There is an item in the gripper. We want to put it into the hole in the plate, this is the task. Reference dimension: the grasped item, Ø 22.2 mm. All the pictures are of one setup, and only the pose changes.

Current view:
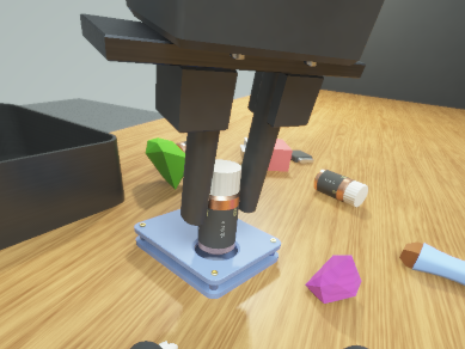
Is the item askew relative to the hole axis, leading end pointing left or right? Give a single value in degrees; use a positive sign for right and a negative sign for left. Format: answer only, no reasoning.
0.0

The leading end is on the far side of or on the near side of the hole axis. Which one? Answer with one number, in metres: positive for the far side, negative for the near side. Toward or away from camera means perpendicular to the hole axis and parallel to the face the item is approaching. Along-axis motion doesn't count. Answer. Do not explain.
0.0000

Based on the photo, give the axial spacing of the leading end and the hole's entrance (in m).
0.0002

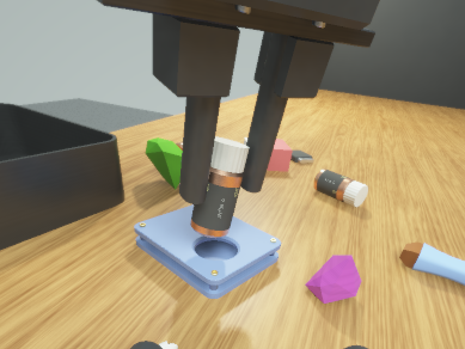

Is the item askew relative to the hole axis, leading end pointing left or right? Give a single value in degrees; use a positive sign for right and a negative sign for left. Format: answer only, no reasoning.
-9.3

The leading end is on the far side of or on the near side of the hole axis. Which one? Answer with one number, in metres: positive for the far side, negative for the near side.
-0.0028

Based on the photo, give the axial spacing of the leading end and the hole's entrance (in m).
0.0122

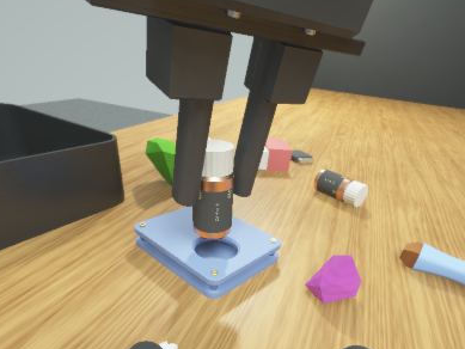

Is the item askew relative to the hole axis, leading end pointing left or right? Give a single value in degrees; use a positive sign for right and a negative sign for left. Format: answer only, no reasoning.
2.1

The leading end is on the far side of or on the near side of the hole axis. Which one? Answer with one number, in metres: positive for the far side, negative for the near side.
0.0008

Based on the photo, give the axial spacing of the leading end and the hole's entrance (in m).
0.0099

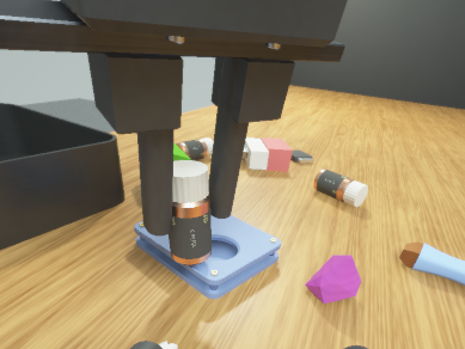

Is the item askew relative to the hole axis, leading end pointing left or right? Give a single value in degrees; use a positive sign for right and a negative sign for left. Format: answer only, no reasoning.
3.7

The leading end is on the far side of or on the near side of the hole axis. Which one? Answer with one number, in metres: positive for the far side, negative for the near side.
-0.0149

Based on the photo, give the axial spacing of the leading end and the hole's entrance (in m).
0.0034

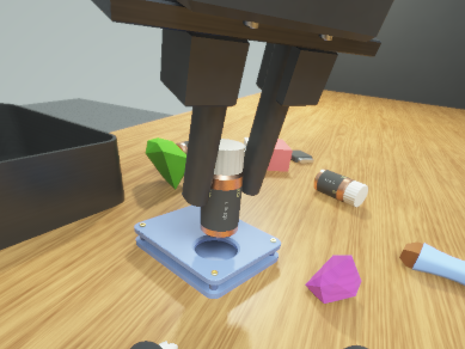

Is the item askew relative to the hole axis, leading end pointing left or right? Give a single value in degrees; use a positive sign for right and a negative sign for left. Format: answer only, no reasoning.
0.2

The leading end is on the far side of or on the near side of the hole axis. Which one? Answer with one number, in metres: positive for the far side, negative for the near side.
0.0017

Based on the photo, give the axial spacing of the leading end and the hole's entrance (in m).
0.0103

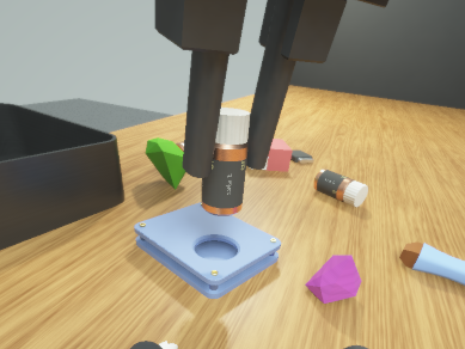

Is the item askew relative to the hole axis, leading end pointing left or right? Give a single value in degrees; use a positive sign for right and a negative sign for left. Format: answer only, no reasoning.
0.3

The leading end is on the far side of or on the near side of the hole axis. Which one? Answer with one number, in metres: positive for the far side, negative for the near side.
-0.0012

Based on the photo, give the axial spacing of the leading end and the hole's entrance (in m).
0.0255

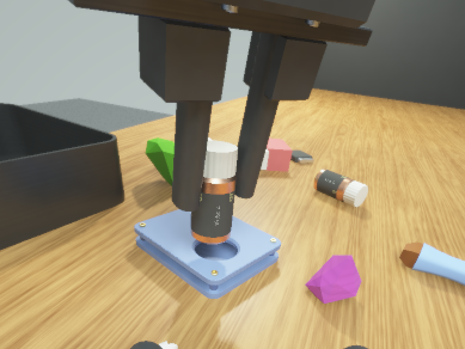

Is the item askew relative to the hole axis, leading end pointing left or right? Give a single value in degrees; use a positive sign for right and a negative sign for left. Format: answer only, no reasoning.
-0.6

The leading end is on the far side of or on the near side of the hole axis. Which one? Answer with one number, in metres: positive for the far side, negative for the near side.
-0.0069

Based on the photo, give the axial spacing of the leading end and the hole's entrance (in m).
0.0112

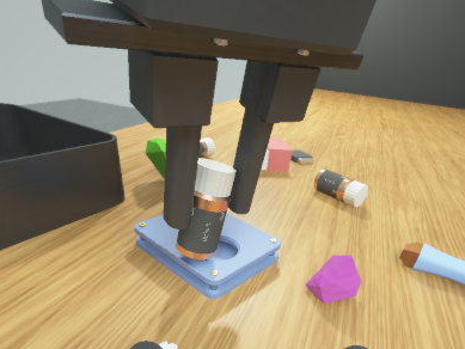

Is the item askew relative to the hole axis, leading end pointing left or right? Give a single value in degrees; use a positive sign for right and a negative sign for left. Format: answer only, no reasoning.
-10.4

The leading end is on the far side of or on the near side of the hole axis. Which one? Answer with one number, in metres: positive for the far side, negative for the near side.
-0.0128

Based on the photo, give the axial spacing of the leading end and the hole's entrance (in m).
0.0038
